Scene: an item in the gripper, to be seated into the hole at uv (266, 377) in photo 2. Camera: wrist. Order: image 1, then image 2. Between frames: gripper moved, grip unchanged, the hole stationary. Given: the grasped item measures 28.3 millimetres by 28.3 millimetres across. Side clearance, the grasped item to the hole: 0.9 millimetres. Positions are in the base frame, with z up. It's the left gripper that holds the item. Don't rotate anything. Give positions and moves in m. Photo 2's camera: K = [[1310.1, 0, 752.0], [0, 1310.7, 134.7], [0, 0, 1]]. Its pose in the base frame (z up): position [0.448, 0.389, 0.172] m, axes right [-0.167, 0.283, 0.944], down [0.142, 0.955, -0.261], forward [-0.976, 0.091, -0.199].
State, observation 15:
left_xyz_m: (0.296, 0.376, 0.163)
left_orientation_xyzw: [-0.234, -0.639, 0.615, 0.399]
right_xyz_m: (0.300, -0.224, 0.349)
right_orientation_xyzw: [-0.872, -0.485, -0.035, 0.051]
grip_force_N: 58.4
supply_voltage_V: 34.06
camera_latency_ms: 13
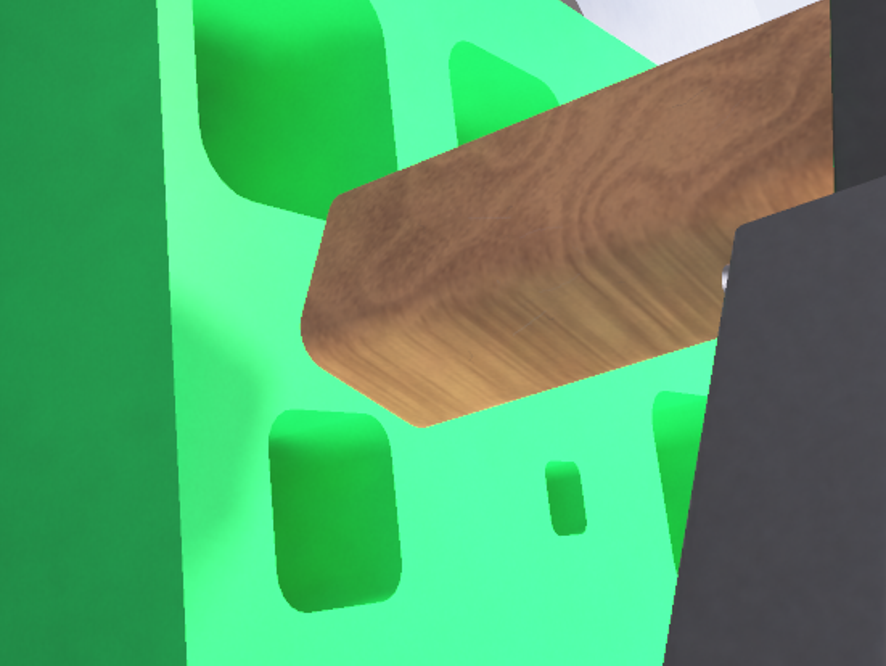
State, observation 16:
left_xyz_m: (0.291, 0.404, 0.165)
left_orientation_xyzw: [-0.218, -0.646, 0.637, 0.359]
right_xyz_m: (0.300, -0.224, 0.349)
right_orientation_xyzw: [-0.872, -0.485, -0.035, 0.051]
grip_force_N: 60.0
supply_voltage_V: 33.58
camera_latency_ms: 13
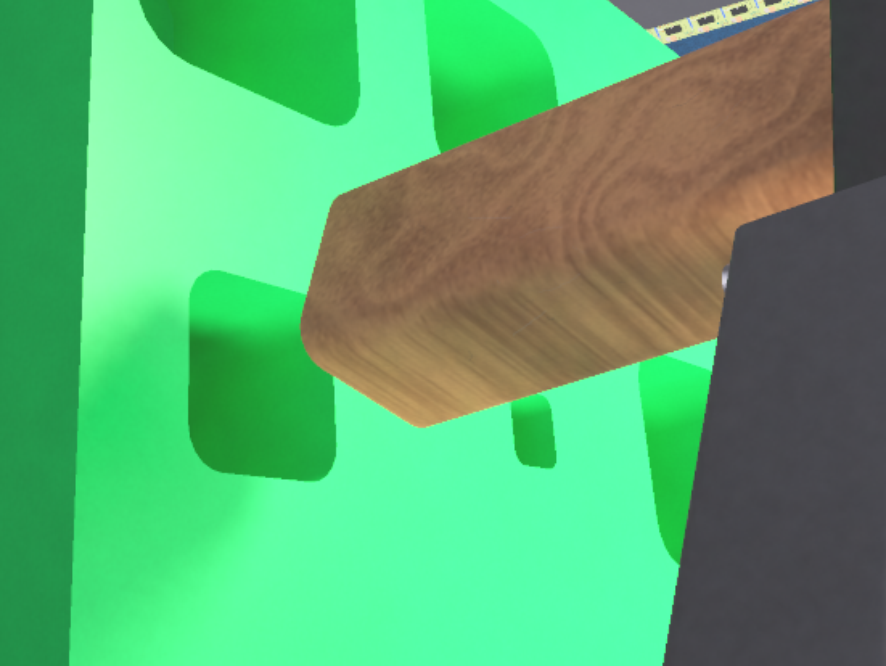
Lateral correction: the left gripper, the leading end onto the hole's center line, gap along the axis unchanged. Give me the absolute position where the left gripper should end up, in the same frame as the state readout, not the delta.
(0.289, 0.408, 0.165)
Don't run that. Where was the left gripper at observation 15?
(0.296, 0.376, 0.163)
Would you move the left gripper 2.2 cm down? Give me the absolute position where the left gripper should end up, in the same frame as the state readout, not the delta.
(0.291, 0.404, 0.143)
